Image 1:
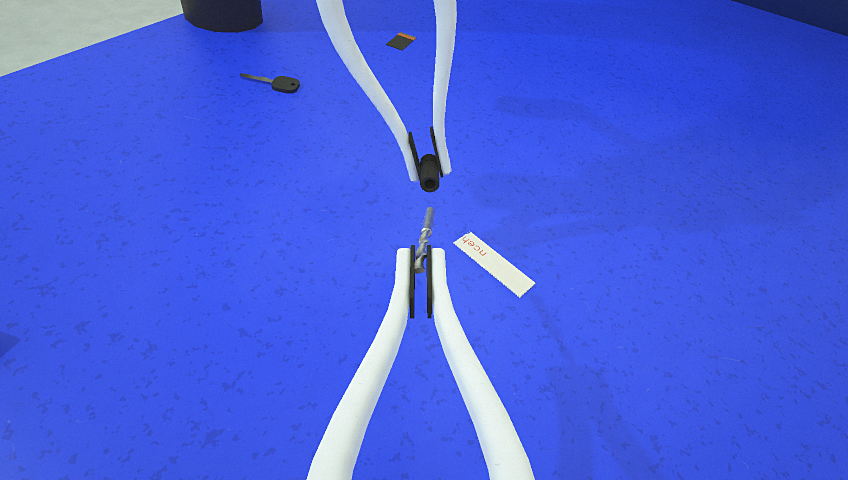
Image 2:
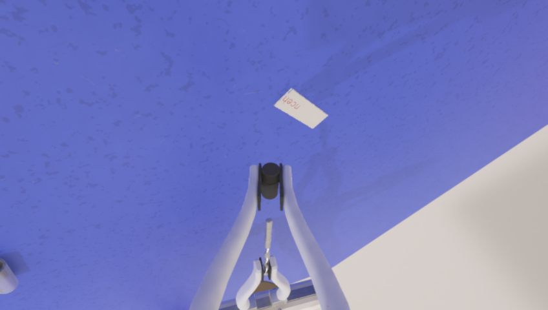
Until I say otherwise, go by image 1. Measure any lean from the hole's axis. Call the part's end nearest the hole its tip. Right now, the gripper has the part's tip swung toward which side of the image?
Right
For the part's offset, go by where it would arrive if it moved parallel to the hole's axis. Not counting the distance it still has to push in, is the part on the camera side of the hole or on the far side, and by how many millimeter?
On the camera side, 4 mm.
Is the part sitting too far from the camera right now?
No
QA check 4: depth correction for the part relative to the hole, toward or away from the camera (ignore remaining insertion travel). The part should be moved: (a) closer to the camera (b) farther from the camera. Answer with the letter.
b
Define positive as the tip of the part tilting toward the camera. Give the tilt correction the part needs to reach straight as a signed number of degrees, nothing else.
17
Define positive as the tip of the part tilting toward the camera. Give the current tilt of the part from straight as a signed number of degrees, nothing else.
-17
